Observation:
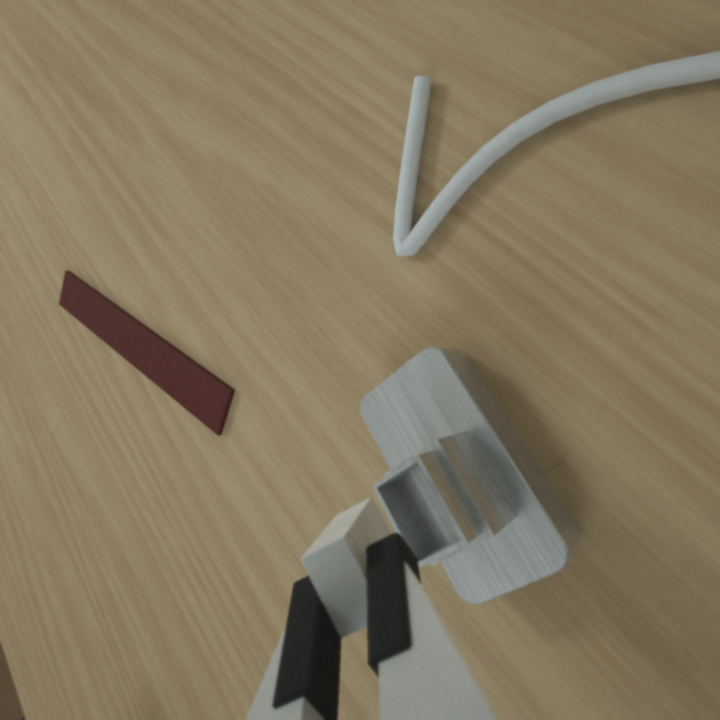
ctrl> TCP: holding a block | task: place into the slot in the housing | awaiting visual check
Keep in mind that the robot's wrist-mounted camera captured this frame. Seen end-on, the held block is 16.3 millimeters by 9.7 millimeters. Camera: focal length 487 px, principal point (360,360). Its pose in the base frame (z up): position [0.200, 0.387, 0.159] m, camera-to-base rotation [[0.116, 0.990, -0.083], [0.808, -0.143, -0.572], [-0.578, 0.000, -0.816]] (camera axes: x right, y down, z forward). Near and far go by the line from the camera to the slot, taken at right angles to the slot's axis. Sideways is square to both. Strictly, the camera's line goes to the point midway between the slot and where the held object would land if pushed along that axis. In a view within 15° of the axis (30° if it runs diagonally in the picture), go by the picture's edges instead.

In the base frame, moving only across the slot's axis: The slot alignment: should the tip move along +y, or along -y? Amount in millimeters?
+y, 4.9 mm
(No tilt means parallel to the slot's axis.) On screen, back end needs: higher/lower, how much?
Higher, 12°
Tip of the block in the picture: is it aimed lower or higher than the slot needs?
higher
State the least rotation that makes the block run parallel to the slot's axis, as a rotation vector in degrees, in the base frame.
[23, -3, 0]
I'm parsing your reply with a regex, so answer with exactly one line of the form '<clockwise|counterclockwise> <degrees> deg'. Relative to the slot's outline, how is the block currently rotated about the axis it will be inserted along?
clockwise 5 deg
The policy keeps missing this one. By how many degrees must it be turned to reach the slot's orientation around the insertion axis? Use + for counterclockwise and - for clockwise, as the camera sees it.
5°
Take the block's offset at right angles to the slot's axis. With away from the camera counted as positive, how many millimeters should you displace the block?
-5.3 mm
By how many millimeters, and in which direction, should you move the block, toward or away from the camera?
5.3 mm toward the camera
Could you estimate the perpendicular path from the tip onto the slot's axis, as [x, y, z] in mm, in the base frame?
[-2.1, 4.9, 0.0]
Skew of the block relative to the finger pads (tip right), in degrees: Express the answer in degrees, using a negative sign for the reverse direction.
0
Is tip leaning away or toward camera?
away
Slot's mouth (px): (416,512)
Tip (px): (370,536)
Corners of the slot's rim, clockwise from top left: (376,487), (416,461), (461,540), (416,563)
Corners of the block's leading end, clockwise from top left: (337,514), (371,496), (404,558), (369,575)
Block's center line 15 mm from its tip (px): (357,560)
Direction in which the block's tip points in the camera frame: [0.21, 0.01, 0.98]
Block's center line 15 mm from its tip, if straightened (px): (331,556)
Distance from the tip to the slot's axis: 5.3 mm
